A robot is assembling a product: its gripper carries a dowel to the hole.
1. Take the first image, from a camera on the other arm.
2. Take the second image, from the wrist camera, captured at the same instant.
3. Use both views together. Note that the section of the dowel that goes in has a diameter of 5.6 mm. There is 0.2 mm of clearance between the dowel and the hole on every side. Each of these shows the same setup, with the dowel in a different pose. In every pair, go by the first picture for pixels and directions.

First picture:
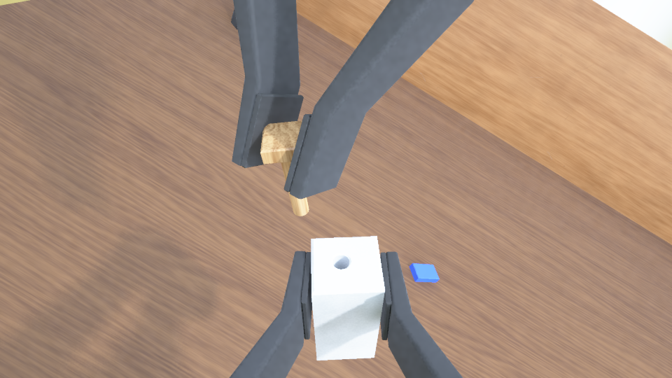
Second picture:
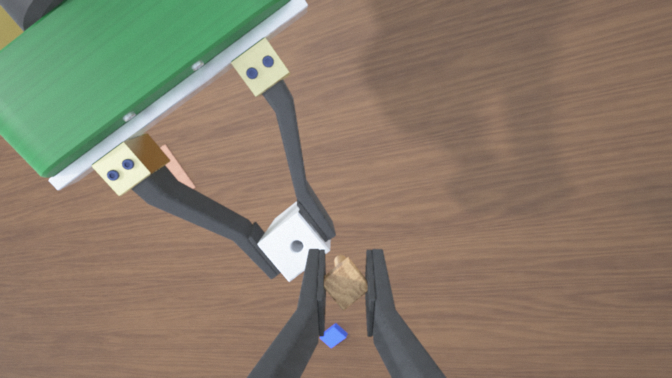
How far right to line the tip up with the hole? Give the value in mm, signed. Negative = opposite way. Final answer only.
13

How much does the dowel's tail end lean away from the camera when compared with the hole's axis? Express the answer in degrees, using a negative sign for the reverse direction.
-1.8

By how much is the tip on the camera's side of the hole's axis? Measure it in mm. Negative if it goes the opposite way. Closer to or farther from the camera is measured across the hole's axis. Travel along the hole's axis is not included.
-15

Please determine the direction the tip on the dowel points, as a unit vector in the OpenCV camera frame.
[0.08, 0.68, 0.73]

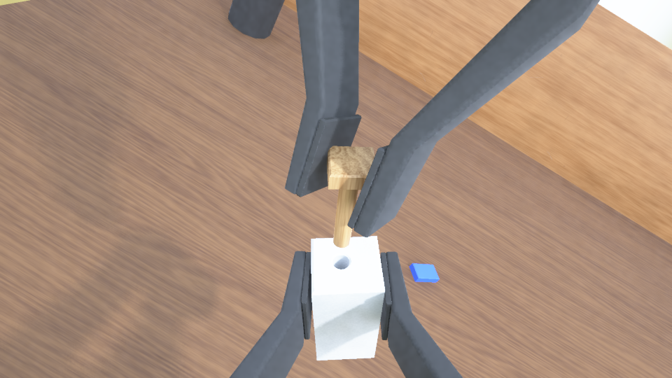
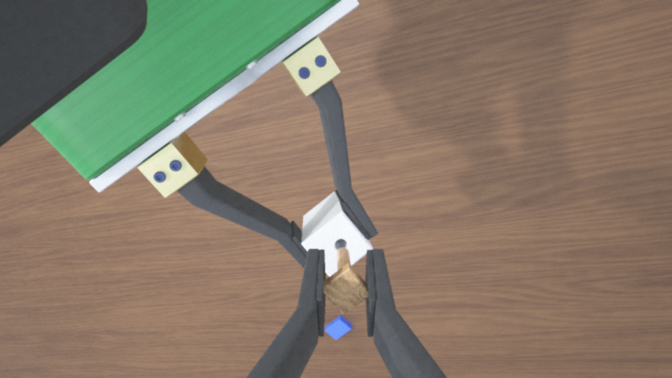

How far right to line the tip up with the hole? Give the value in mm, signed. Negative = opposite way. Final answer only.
0

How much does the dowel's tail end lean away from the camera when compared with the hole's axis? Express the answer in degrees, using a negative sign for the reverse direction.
1.8

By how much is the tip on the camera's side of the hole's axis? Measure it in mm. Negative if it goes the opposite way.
0

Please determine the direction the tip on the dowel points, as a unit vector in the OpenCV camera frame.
[-0.08, 0.72, 0.69]

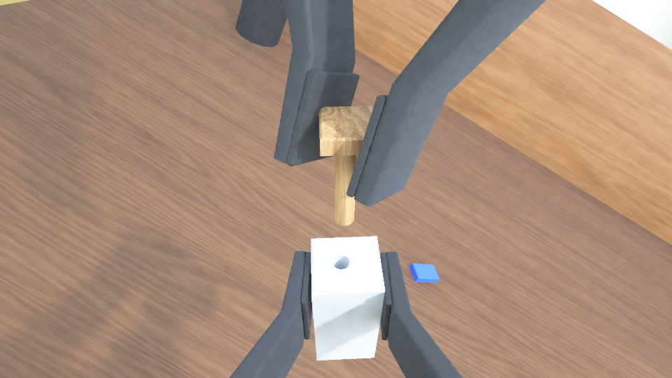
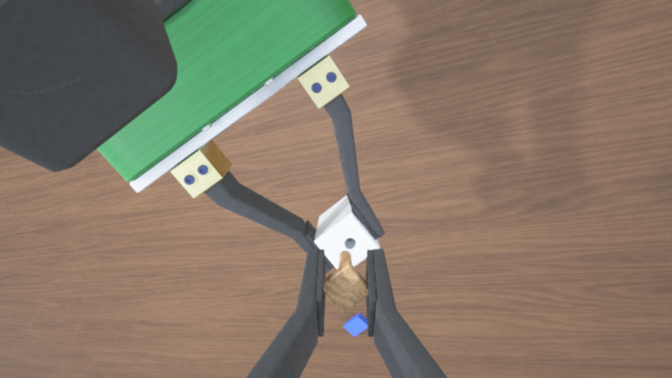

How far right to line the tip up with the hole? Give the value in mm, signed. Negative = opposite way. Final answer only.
-1

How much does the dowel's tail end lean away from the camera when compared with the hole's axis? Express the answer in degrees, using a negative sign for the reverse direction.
-0.2

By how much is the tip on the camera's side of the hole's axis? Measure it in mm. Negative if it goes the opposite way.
4

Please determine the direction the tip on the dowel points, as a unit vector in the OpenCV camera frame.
[0.00, 0.70, 0.71]
